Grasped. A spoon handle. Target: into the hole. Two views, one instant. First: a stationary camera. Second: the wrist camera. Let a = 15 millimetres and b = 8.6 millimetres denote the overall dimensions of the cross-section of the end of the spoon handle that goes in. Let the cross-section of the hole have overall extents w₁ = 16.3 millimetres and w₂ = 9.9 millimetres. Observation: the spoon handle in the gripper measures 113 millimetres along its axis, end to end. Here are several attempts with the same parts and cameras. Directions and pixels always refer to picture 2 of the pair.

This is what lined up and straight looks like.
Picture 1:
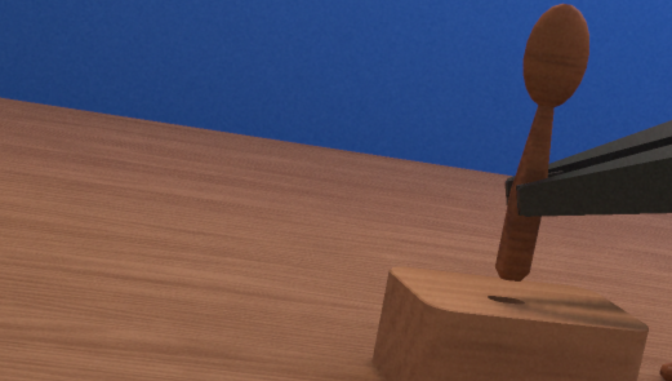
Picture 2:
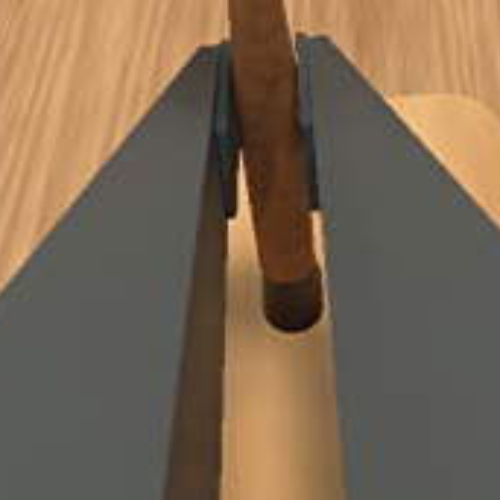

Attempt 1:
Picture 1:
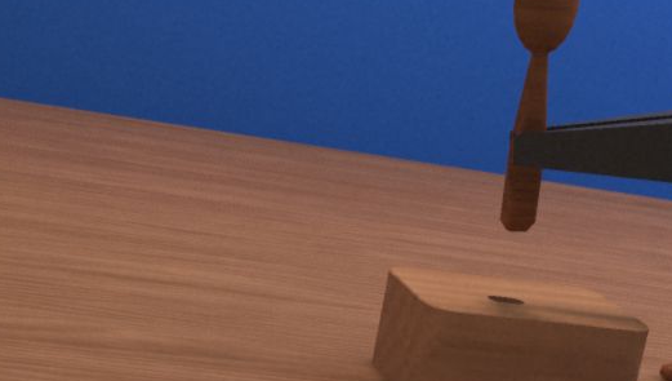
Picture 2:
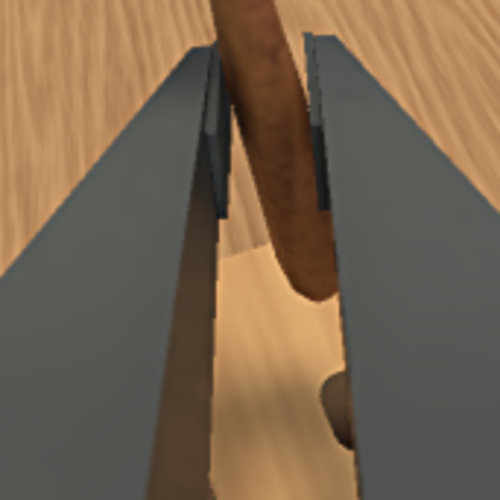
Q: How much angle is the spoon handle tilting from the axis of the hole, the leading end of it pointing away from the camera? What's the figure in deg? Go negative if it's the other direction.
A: -5
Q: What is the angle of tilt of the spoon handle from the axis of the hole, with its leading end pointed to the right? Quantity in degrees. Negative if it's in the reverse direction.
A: +5
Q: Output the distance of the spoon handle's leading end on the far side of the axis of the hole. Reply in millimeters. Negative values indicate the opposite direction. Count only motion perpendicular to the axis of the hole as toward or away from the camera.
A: +2
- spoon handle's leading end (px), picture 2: (315, 281)
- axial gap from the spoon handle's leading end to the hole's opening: 30 mm

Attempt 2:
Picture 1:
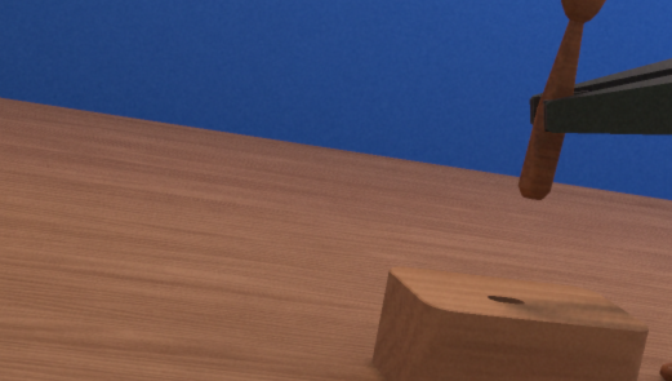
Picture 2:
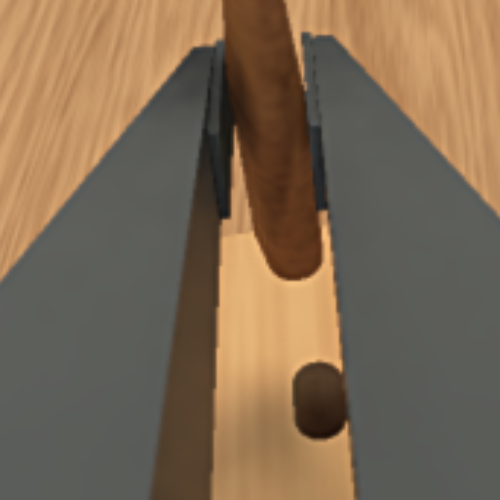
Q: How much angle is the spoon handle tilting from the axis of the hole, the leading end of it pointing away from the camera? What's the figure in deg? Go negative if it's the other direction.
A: +3
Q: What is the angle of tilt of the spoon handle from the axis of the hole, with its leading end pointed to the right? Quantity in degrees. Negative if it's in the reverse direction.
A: 0
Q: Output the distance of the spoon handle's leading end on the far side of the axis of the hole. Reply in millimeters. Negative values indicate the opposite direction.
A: -1
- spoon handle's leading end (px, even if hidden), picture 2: (290, 256)
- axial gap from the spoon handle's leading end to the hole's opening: 44 mm

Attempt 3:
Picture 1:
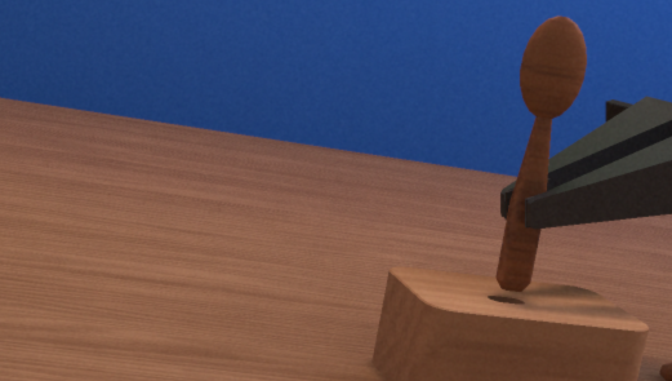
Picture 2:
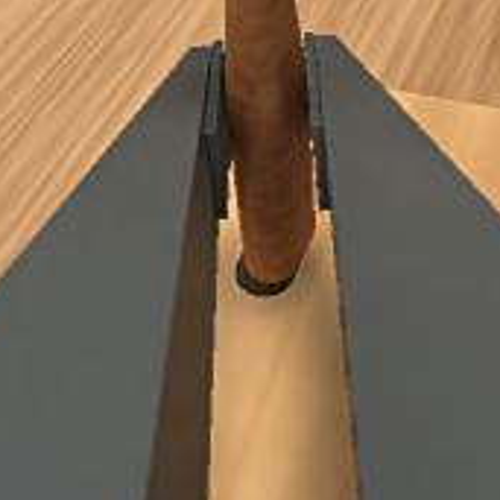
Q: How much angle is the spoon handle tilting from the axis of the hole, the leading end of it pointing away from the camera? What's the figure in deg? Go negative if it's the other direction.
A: 0
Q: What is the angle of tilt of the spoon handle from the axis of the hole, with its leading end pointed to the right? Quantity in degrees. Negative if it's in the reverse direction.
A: -2
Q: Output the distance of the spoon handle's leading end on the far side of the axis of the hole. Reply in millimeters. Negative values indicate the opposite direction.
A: -4
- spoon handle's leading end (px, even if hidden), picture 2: (281, 257)
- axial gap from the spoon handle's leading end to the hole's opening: 4 mm

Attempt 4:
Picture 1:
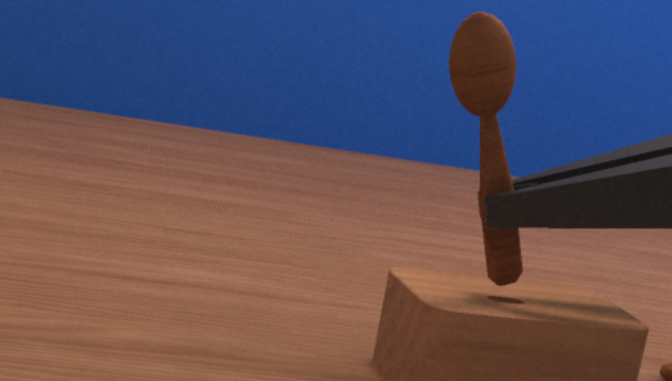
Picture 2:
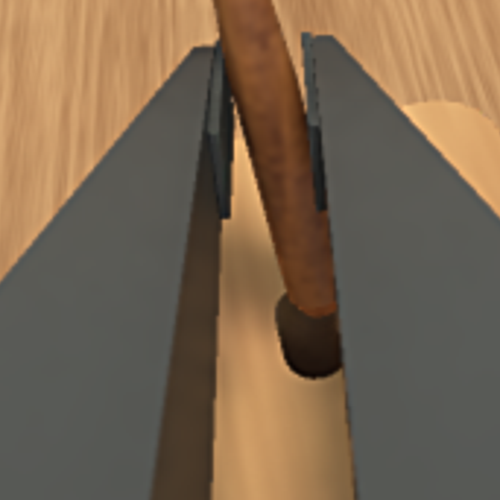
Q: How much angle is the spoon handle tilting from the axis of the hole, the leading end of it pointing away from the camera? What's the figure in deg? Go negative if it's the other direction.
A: -19
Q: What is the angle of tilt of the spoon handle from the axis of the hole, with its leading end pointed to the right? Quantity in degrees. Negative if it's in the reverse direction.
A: +7
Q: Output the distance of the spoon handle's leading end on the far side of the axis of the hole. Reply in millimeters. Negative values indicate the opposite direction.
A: +1
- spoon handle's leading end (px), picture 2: (318, 297)
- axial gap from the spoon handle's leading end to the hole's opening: 7 mm
